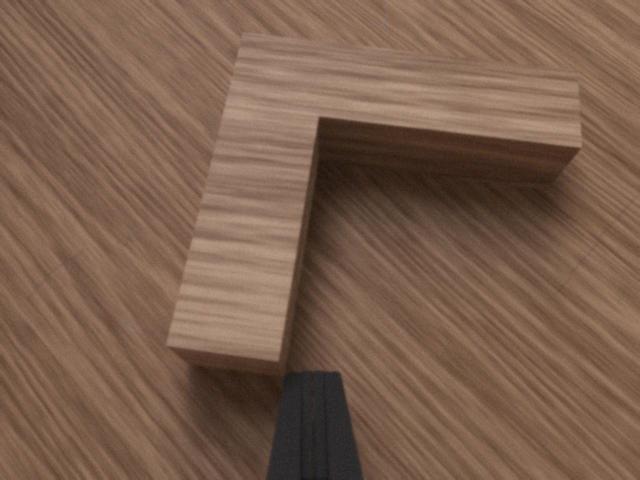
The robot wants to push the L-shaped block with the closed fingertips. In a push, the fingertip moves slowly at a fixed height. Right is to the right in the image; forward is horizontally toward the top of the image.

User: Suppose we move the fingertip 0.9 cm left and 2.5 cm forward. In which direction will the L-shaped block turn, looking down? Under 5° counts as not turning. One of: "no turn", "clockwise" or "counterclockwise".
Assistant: clockwise
